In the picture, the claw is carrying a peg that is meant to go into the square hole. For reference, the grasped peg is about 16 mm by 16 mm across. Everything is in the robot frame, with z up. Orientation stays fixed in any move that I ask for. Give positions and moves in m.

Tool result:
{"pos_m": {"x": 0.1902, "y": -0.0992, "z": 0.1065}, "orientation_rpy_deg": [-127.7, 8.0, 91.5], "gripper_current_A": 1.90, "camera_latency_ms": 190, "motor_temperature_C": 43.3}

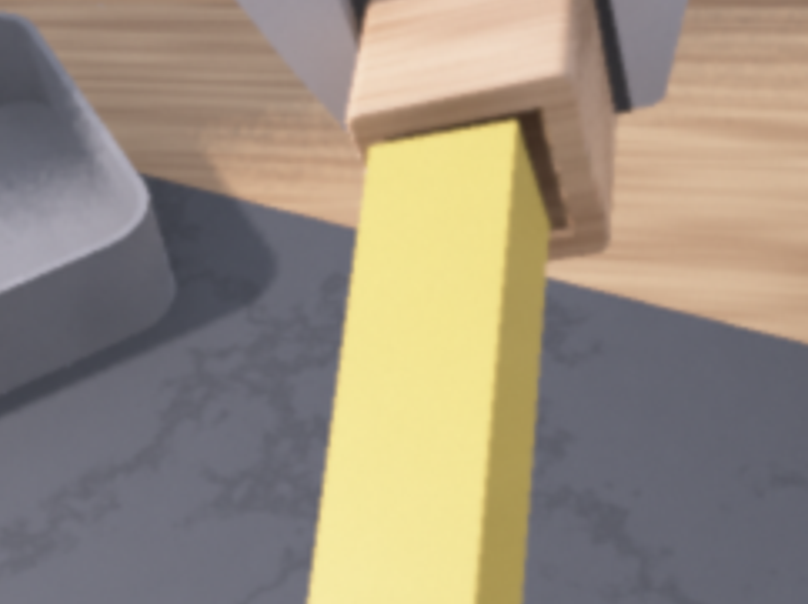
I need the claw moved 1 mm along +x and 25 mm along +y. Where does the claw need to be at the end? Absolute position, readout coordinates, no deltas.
{"x": 0.1912, "y": -0.0742, "z": 0.1065}
